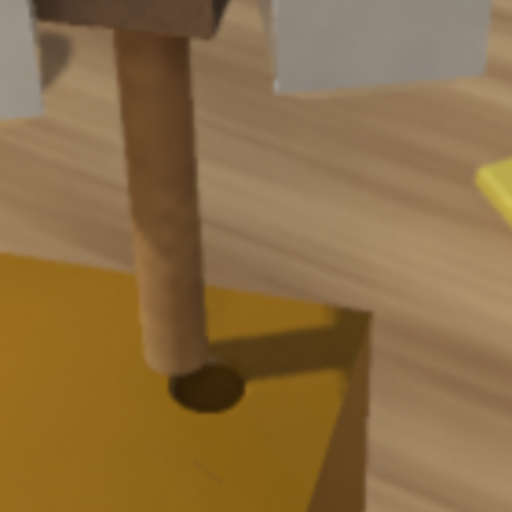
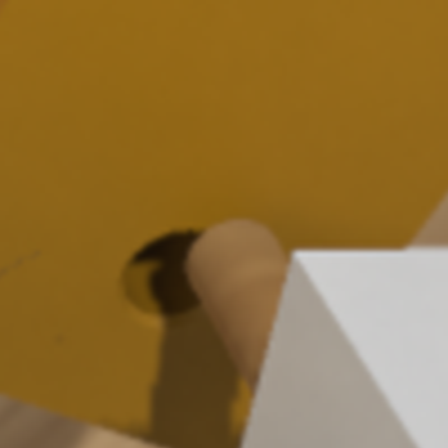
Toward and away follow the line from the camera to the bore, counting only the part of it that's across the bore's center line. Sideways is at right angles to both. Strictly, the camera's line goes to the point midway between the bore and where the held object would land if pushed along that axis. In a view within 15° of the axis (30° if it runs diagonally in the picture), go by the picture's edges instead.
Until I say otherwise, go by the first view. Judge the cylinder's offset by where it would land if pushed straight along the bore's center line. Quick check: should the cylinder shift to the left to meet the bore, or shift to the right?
It should shift to the right.

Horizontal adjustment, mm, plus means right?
2.2 mm

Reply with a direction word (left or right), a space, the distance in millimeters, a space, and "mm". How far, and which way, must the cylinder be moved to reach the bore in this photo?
right 2.2 mm

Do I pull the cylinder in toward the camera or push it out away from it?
Pull it in toward the camera, 1.8 mm.

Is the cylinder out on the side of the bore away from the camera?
Yes

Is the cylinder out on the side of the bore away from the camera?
Yes
